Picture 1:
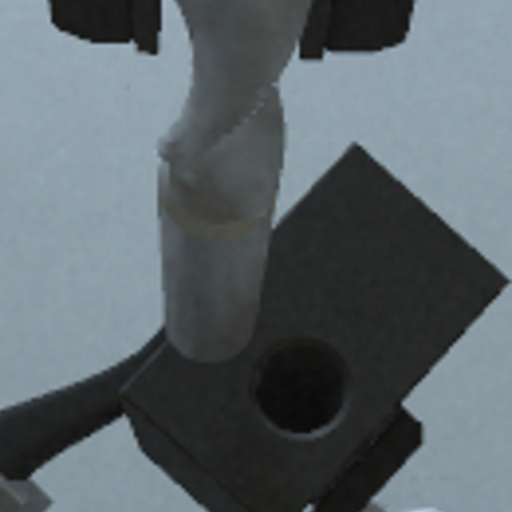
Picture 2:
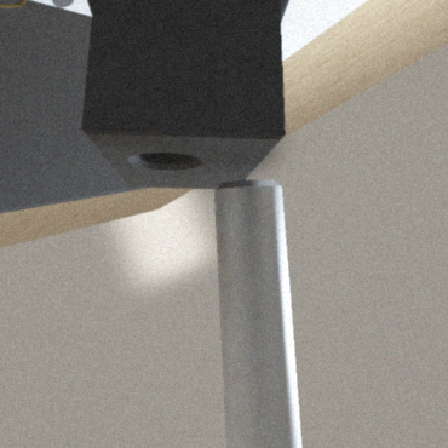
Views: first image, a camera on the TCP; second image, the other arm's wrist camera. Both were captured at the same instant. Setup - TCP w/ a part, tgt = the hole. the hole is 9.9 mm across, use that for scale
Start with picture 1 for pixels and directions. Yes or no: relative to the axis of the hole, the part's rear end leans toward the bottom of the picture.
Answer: no
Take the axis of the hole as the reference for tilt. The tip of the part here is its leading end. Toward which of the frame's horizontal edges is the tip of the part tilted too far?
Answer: Toward the bottom edge
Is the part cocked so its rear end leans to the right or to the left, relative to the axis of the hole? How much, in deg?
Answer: 0°
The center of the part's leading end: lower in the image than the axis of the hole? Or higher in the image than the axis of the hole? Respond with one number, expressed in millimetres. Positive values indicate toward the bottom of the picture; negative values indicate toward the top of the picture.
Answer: -7
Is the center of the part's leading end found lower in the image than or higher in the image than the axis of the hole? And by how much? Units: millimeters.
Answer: higher, 7 mm
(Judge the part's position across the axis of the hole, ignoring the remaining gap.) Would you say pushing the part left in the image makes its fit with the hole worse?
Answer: Yes
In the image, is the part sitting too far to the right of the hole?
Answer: No
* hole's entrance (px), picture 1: [301, 387]
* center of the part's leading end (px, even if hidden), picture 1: [209, 322]
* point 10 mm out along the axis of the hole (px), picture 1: [309, 372]
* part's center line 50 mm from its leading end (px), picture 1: [223, 97]
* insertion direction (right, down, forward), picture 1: [-0.06, 0.12, 0.99]
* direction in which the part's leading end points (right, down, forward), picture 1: [-0.07, 0.22, 0.97]
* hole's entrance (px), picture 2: [166, 162]
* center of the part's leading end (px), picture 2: [247, 182]
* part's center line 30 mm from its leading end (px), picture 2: [260, 407]
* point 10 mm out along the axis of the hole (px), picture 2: [163, 229]
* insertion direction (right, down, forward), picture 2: [0.02, -0.97, 0.24]
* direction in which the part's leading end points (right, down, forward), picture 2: [-0.04, -0.99, 0.16]
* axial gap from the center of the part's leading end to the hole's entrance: 3 mm
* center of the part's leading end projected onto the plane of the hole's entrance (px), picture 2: [246, 161]
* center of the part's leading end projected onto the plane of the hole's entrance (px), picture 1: [209, 328]
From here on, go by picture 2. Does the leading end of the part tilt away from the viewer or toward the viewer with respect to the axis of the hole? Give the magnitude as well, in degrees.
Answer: toward, 5°
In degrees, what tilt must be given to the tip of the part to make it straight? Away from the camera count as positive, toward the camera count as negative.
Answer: +5°
